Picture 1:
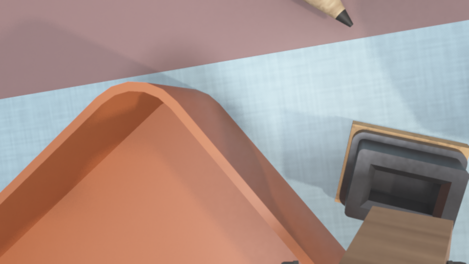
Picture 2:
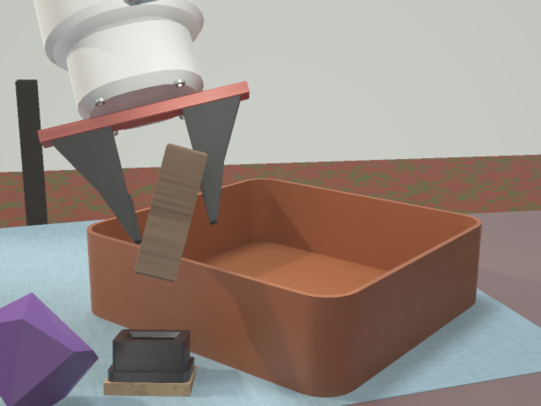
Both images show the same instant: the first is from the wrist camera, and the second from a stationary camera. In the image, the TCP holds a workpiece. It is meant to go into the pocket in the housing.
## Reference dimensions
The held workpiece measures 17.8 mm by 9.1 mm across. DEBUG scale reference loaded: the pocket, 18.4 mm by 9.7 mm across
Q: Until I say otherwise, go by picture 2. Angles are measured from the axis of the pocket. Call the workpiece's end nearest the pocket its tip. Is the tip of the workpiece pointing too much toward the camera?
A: Yes
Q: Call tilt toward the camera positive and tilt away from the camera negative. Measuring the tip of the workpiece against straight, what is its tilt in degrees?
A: +4°
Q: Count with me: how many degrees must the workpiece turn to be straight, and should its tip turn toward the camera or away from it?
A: 4 degrees, away from the camera.
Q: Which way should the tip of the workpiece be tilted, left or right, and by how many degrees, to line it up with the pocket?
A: Right, 15 degrees
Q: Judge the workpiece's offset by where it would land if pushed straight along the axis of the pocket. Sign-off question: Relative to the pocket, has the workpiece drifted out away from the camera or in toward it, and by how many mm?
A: In toward the camera, 1 mm
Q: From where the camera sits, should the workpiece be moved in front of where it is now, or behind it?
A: behind
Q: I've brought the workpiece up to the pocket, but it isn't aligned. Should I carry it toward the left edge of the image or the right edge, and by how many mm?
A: The left edge, 1 mm
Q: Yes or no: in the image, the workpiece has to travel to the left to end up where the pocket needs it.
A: Yes
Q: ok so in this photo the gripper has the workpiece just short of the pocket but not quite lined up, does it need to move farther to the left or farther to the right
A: farther to the left
